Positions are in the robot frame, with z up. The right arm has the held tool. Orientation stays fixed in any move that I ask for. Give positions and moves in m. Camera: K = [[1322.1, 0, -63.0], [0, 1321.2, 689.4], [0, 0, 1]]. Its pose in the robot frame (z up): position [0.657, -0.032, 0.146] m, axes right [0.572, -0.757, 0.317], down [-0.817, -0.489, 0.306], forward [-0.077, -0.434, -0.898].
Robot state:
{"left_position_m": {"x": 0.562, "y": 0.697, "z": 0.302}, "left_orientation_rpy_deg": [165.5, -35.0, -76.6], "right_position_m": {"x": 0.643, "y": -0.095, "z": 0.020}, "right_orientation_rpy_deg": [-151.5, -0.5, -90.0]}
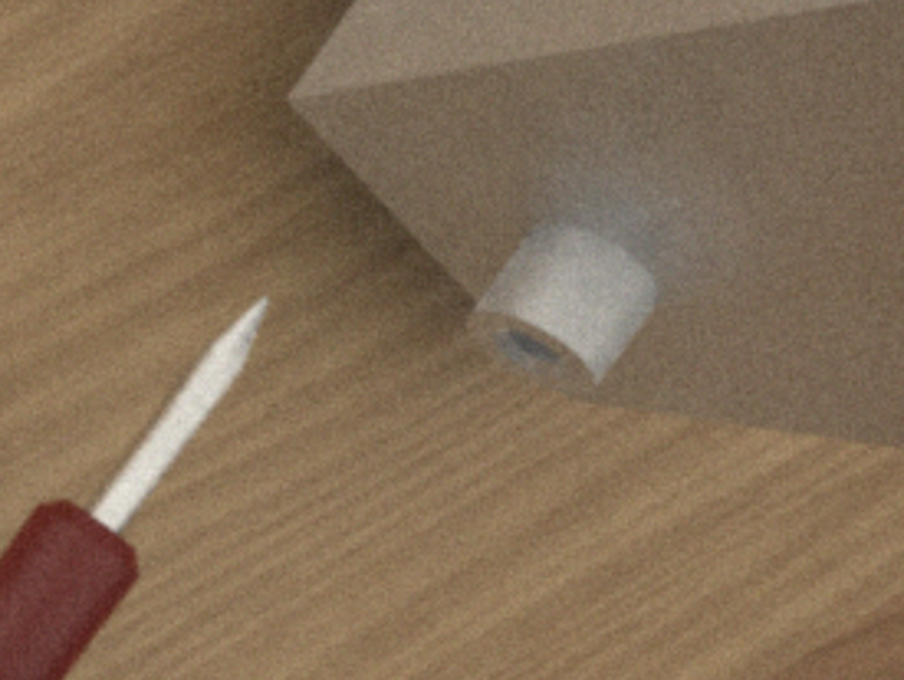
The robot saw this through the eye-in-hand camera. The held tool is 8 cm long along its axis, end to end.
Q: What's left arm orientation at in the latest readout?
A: [165.5, -35.0, -76.6]

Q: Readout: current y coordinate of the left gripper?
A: 0.697 m

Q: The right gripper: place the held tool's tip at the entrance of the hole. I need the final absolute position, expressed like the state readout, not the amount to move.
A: {"x": 0.653, "y": -0.117, "z": 0.030}
